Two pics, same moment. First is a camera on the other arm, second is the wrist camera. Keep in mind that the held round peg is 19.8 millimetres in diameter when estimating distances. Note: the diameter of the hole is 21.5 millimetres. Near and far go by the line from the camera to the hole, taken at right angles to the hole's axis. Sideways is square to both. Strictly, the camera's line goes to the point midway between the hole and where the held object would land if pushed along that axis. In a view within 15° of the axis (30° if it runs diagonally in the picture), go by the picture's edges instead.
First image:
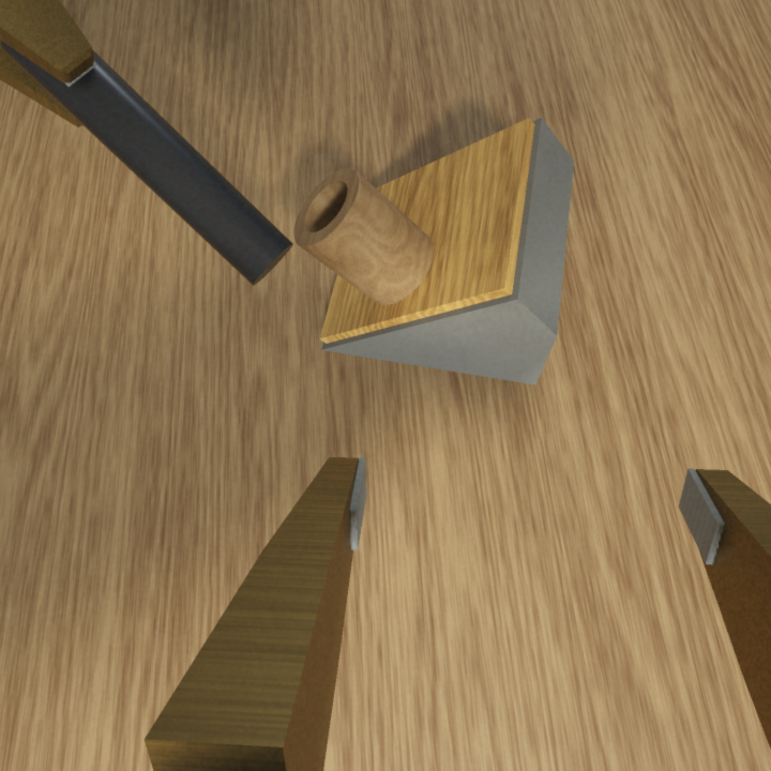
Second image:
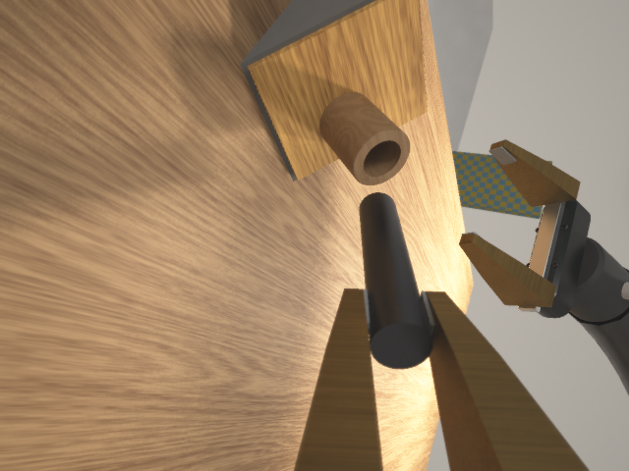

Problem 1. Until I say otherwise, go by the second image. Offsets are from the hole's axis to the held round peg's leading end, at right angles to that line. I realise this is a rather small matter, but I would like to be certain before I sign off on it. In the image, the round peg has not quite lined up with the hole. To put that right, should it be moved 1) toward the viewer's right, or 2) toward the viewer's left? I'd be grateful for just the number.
1

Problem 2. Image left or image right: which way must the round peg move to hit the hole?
Image right

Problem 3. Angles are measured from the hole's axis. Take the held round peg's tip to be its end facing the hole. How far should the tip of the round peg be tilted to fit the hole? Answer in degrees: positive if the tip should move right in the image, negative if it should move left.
-10°

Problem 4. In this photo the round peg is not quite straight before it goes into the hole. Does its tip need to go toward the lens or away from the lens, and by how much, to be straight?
Toward the lens, 30°

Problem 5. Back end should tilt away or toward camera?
away

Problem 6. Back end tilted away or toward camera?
toward

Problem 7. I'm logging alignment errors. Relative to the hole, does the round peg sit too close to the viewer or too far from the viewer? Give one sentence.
It sits too far from the viewer.
